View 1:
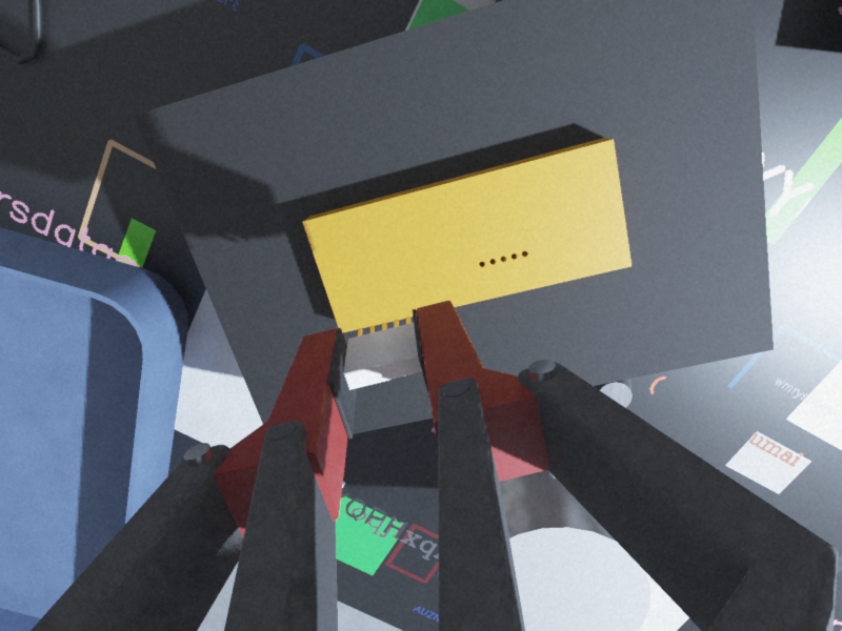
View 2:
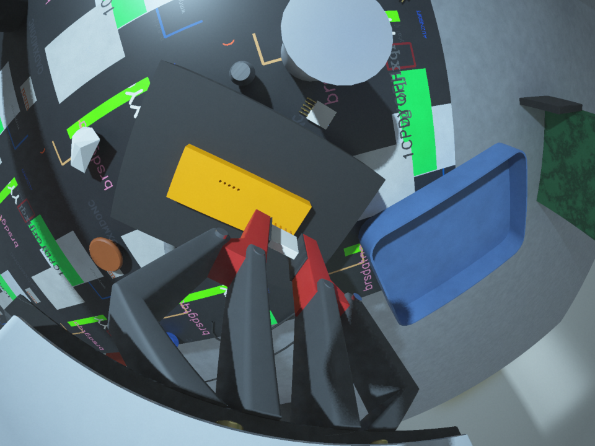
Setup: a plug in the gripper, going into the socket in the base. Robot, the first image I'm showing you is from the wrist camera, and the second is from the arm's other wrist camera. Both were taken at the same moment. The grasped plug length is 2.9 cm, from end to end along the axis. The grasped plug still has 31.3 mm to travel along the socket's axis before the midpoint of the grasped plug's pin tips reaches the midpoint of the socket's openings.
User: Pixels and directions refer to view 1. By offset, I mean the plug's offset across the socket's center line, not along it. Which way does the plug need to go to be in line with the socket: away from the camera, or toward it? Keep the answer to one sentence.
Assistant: It needs to go toward the camera.
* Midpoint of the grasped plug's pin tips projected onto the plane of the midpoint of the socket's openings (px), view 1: (396, 289)
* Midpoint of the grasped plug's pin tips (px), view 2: (280, 226)
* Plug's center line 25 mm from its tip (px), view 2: (280, 245)
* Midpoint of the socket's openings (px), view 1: (503, 259)

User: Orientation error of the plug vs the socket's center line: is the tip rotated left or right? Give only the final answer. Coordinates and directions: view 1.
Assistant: Left

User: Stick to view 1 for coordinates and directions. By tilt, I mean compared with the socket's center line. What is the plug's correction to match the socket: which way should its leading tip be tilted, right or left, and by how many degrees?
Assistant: Right, 7 degrees
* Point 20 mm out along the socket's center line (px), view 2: (226, 196)
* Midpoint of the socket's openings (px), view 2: (229, 185)
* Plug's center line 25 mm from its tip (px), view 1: (384, 365)
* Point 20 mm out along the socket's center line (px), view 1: (508, 277)
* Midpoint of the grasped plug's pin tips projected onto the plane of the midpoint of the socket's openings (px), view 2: (277, 205)
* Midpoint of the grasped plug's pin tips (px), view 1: (384, 324)

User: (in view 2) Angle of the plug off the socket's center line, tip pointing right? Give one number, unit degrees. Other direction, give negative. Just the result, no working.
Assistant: 5
